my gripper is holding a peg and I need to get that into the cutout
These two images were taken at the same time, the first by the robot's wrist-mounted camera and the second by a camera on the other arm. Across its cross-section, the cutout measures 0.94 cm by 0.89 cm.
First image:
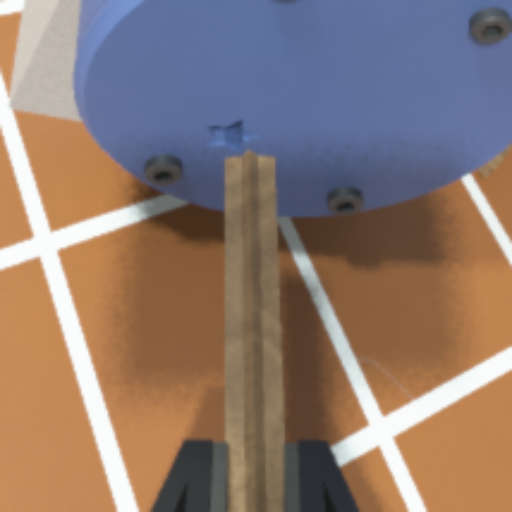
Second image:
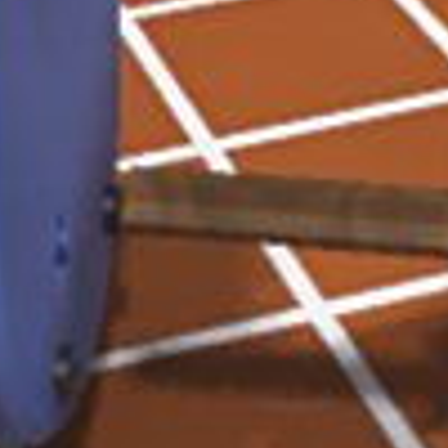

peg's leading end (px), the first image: (249, 160)
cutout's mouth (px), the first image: (230, 136)
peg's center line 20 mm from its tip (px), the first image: (252, 308)
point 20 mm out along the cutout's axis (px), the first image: (234, 269)
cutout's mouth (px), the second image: (62, 249)
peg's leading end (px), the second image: (126, 199)
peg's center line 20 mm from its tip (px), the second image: (314, 213)
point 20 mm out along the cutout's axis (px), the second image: (246, 255)
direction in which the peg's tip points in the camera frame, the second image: [-0.99, -0.08, 0.11]
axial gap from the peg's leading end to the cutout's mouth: 7.4 mm
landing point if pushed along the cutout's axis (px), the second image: (58, 197)
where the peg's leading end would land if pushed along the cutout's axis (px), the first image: (247, 114)

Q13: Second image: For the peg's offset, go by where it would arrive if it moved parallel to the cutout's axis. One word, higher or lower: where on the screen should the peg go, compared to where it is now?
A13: lower

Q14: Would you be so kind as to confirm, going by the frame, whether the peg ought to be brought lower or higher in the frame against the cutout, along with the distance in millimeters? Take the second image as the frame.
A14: Lower, 5.6 mm

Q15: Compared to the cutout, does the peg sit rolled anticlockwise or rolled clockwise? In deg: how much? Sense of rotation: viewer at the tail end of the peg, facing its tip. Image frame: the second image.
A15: 22° anticlockwise

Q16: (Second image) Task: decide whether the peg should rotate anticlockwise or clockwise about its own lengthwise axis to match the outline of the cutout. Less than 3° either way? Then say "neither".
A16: clockwise

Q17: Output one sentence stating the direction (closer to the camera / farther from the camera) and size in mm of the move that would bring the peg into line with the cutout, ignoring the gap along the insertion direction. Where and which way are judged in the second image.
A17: Move it 3.3 mm farther from the camera.

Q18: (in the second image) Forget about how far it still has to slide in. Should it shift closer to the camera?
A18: No

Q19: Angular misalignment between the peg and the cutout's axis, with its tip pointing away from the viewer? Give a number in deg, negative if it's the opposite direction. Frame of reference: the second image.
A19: -2

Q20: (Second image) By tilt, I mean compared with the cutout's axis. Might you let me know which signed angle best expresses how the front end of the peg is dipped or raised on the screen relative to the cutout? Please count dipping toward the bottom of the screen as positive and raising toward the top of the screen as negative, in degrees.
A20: -3°

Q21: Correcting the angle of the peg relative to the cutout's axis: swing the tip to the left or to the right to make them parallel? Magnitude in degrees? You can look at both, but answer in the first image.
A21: 2° left

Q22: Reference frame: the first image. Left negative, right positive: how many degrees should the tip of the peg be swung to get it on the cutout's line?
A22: -2°
